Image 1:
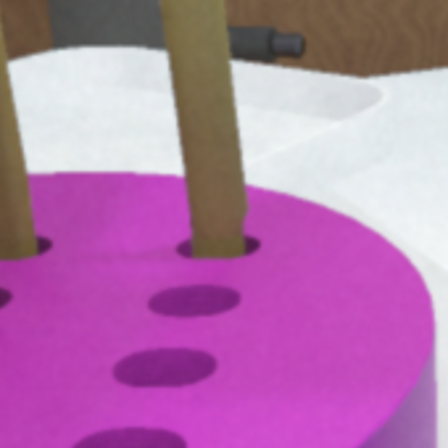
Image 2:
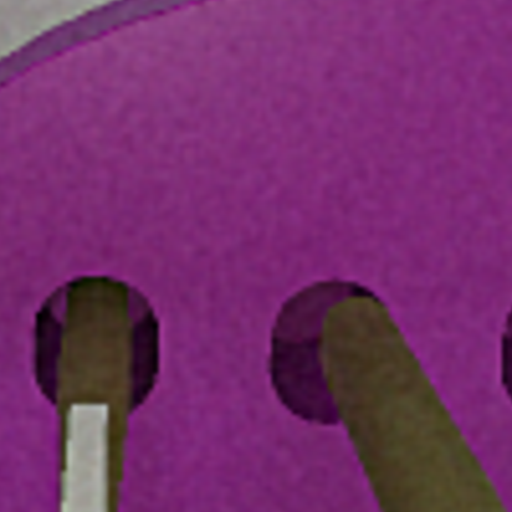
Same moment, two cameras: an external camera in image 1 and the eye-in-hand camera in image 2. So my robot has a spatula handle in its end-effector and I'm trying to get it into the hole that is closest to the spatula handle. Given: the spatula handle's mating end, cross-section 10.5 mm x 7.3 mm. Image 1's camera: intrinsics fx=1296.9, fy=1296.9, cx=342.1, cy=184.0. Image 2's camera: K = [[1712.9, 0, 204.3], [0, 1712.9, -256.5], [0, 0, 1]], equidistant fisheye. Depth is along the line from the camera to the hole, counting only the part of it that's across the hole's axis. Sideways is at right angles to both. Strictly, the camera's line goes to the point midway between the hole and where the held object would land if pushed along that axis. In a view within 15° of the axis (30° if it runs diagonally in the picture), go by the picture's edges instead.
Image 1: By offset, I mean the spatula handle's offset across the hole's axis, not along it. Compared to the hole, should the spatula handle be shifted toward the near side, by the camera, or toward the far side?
Toward the far side, 1.2 mm.
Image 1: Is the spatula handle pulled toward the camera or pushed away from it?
pulled
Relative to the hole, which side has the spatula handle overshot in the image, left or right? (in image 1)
Right
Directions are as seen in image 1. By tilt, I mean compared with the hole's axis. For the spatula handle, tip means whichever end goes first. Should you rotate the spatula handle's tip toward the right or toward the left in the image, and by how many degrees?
Toward the left, 3.1°
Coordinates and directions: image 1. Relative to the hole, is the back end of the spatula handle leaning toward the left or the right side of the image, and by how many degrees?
Toward the left side, 3.1 degrees
